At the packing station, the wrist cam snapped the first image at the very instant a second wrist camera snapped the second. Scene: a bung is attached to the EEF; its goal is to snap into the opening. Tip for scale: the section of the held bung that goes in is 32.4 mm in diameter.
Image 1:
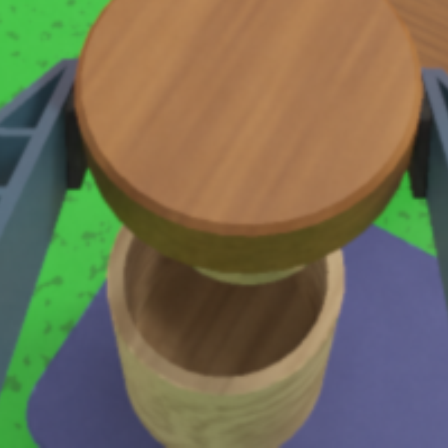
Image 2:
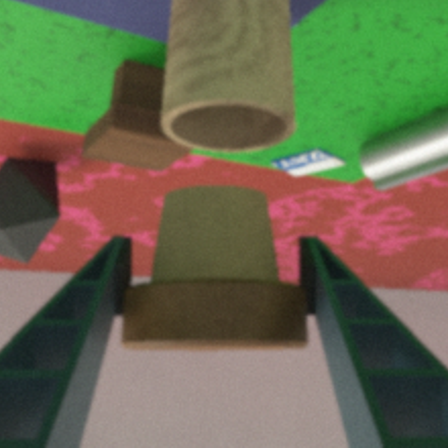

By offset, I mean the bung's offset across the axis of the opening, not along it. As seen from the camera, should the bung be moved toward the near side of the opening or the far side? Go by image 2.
near
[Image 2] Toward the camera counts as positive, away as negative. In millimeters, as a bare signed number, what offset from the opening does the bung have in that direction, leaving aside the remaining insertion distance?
-5
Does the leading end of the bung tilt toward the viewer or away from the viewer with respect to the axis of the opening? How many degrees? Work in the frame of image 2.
3° toward
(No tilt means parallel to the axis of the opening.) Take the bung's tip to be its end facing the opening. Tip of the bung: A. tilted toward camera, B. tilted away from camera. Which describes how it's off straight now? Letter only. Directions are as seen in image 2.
A
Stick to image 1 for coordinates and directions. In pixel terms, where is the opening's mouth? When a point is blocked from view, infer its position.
[226, 272]
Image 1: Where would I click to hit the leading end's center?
[249, 196]
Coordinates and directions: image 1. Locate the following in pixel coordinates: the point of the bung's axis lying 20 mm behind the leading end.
[249, 129]
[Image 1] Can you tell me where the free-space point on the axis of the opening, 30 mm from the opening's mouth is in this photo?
[227, 195]
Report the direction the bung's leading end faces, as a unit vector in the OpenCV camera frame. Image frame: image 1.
[-0.04, 0.64, 0.77]
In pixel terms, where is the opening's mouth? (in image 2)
[228, 128]
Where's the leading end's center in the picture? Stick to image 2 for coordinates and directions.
[215, 197]
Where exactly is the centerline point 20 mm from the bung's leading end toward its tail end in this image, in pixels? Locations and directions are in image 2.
[215, 280]
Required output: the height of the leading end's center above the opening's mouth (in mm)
17
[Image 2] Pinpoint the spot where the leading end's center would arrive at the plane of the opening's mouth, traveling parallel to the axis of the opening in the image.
[217, 136]
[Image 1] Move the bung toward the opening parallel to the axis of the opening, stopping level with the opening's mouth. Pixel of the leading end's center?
[247, 240]
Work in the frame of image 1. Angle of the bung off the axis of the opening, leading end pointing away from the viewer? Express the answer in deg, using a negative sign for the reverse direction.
-3
